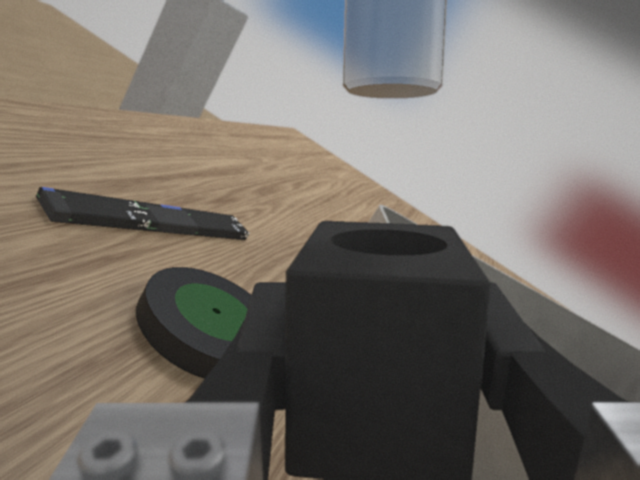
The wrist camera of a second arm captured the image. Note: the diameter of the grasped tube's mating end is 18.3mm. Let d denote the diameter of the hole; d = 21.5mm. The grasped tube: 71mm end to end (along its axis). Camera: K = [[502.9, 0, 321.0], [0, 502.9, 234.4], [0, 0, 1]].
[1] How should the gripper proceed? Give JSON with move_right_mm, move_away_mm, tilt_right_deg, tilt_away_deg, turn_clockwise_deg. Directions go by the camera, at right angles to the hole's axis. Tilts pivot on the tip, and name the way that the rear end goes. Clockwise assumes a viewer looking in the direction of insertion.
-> {"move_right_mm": 0.7, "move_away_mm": -5.5, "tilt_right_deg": 1, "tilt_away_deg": -6, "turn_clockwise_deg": 0}
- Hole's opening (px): (388, 240)
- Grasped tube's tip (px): (391, 91)
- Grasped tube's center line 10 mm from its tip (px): (393, 35)
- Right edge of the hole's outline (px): (447, 243)
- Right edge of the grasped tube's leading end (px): (437, 91)
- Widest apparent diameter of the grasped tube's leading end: 90 px
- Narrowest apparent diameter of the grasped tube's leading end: 15 px
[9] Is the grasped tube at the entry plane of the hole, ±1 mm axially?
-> No
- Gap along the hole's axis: 27.0 mm
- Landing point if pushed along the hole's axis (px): (385, 234)
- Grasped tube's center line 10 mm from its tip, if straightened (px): (394, 34)
